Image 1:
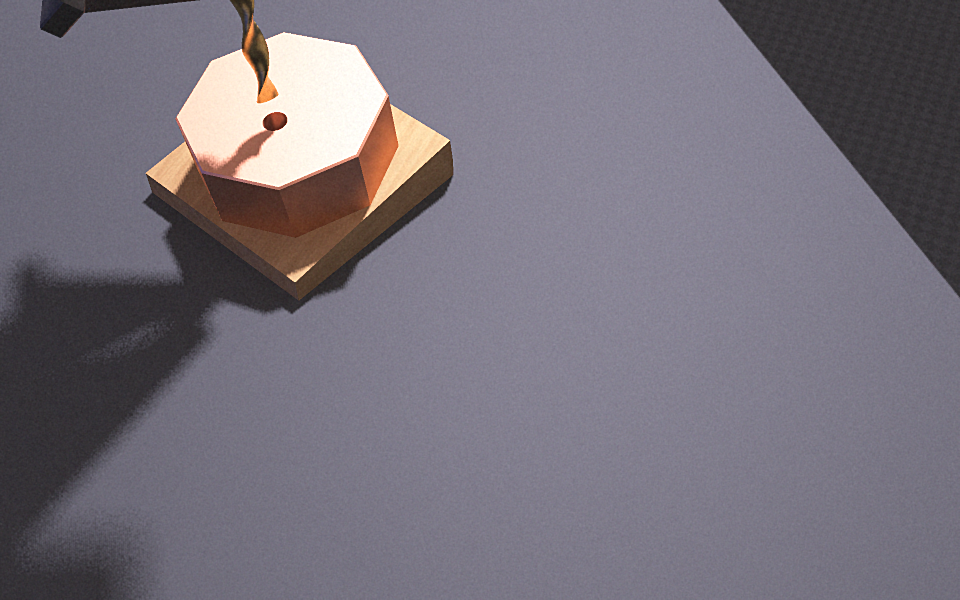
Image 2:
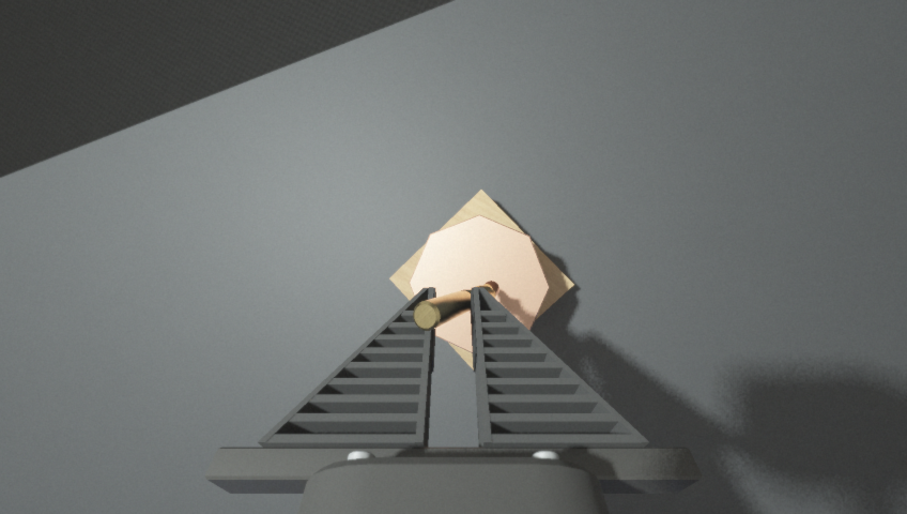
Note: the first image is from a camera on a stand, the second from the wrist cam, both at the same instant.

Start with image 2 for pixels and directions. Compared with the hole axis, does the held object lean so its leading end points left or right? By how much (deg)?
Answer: 14.4° right

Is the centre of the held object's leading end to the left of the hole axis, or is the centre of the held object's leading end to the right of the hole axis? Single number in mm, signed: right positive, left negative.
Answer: -0.6

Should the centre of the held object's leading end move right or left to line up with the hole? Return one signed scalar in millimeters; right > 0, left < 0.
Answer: 0.6

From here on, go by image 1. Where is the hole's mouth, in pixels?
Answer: (275, 121)

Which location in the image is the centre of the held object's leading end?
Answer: (267, 98)

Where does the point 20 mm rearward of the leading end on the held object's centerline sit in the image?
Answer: (252, 41)

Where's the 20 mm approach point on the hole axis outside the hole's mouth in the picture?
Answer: (260, 76)

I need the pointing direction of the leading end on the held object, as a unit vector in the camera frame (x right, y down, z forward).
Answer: [0.10, 0.74, 0.66]

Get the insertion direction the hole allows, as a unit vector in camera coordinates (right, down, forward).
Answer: [0.07, 0.56, 0.83]

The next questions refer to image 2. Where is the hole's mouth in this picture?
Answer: (491, 289)

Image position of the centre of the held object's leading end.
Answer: (490, 291)

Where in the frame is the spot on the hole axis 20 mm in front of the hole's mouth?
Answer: (491, 293)

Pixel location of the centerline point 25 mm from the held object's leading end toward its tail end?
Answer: (474, 297)

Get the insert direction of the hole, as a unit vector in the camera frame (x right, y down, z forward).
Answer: [0.10, 0.01, 0.99]

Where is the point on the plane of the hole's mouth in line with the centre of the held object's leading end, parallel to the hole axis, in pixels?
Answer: (489, 289)

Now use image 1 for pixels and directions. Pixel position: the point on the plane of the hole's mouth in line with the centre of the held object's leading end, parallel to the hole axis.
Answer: (275, 119)

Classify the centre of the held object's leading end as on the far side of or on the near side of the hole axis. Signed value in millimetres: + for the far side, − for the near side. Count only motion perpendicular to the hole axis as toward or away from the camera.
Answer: 0.6
